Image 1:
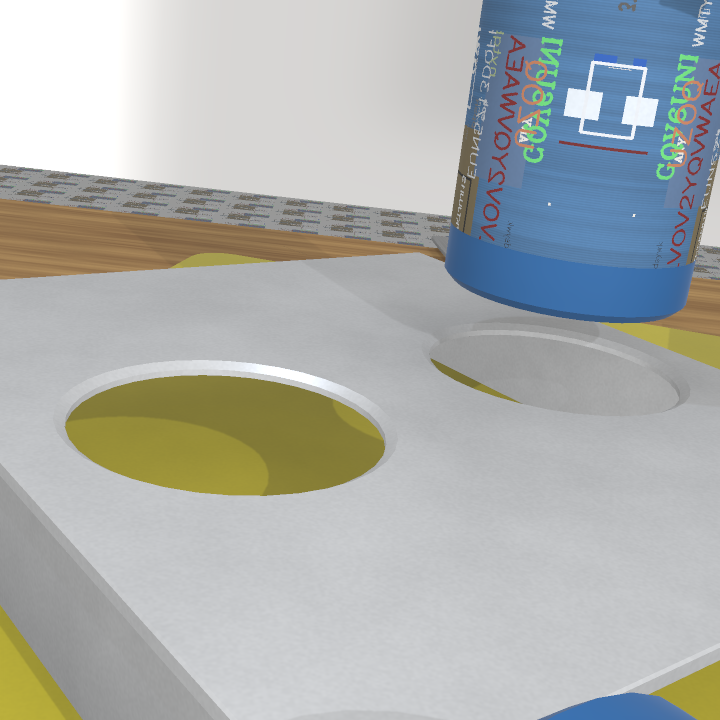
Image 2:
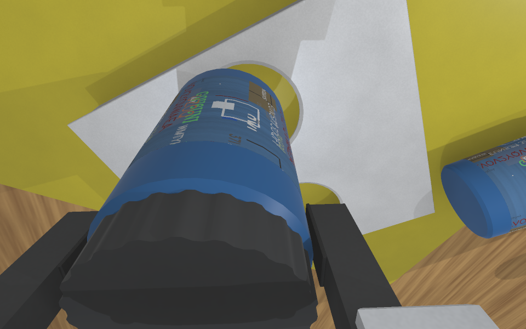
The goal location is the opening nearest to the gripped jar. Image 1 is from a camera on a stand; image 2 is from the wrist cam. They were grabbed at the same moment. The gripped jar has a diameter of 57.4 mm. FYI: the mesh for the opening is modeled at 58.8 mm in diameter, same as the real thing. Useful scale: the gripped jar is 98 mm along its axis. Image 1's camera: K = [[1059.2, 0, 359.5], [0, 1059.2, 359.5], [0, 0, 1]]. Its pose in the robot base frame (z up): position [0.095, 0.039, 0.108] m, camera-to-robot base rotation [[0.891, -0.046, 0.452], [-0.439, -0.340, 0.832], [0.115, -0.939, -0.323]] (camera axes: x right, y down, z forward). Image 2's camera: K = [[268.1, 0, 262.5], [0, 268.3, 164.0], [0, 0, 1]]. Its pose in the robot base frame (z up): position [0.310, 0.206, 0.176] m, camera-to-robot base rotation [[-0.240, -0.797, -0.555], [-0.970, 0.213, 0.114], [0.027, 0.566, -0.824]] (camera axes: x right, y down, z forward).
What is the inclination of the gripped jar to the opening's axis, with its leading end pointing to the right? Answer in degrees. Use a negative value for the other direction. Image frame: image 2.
0
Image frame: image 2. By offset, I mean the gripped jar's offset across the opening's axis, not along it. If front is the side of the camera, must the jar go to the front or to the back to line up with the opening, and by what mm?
To the back, 2 mm.
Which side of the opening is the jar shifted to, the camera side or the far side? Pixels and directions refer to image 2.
The camera side, 2 mm.
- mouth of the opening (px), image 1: [553, 364]
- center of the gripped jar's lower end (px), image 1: [561, 288]
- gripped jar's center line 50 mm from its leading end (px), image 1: [601, 74]
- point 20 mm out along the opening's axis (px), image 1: [569, 282]
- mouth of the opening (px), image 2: [249, 116]
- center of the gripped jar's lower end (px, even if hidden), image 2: [229, 123]
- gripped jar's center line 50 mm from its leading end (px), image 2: [218, 183]
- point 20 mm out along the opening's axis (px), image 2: [248, 133]
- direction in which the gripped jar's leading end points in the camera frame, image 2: [-0.03, -0.57, 0.82]
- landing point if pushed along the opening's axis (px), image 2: [231, 111]
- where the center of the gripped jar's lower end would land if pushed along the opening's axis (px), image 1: [550, 350]
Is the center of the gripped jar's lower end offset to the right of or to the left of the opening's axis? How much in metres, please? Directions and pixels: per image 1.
left, 0.001 m
